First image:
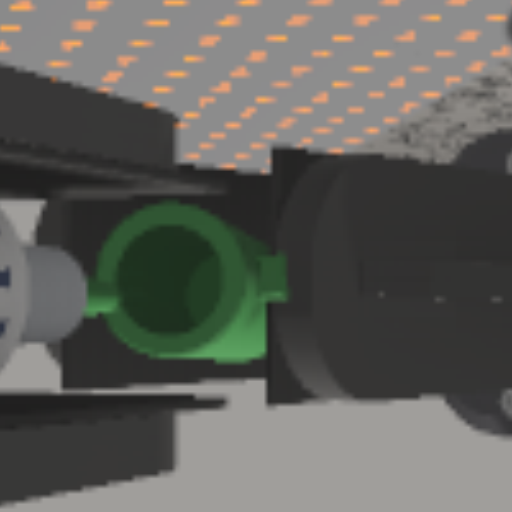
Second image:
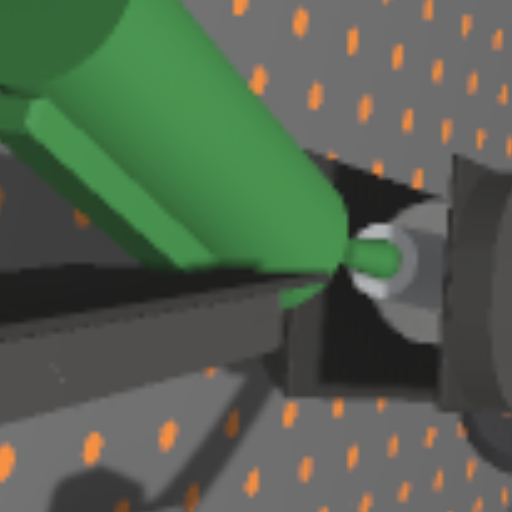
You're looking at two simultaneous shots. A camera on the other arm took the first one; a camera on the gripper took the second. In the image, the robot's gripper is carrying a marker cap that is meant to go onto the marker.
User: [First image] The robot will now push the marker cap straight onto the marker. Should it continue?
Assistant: Not yet. Swing the marker cap's rear end 2° toward the top of the picture and 17° toward the viewer, pivoting on its leading end. Shift the marker cap 1.5 mm toward the bottom of the picture. Then slide it straight on.
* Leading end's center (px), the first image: (169, 280)
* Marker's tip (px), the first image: (106, 296)
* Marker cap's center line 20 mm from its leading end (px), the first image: (209, 291)
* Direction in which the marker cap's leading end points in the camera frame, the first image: [0.04, -0.02, -1.00]
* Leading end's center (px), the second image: (276, 239)
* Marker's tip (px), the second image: (344, 251)
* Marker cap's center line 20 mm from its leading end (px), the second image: (171, 130)
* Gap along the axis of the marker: 10.2 mm
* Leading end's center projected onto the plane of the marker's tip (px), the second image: (328, 251)
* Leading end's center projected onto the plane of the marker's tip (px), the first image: (107, 276)
